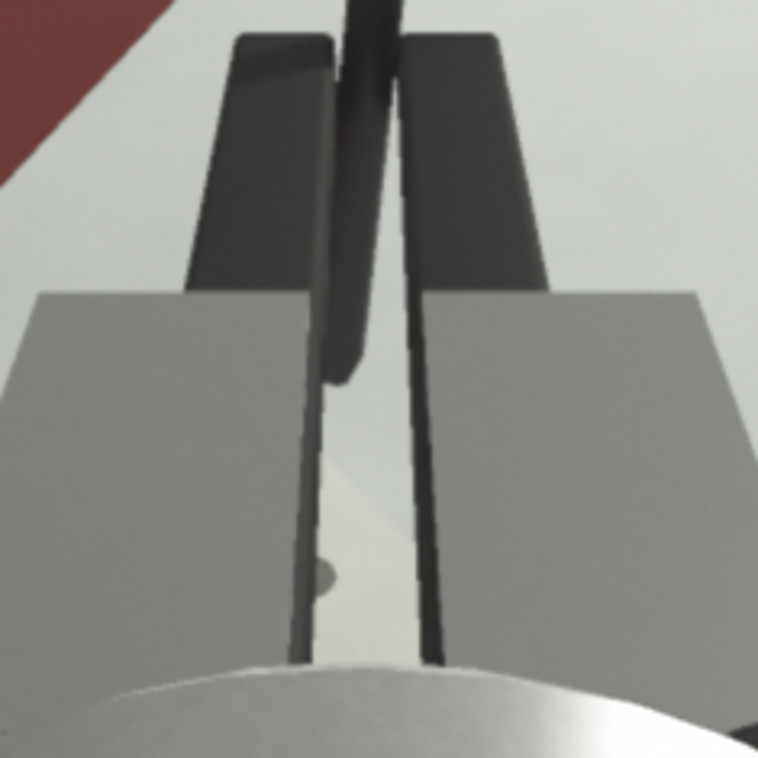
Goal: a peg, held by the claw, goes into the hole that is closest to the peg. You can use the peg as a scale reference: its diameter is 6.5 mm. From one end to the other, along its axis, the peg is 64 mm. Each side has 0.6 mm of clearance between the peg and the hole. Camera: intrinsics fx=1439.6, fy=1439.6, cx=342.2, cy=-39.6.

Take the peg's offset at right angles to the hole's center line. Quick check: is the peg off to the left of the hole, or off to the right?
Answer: It's off to the right.
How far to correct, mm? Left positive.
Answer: 3.1 mm
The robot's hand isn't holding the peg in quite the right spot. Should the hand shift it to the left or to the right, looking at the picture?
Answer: It should shift it to the left.
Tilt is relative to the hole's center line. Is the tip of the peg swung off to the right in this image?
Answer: No.
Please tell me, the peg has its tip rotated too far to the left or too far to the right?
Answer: Too far to the left.
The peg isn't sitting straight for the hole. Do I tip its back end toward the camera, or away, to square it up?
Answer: Toward
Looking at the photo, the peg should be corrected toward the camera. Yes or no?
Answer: Yes
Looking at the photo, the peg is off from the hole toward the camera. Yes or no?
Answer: No
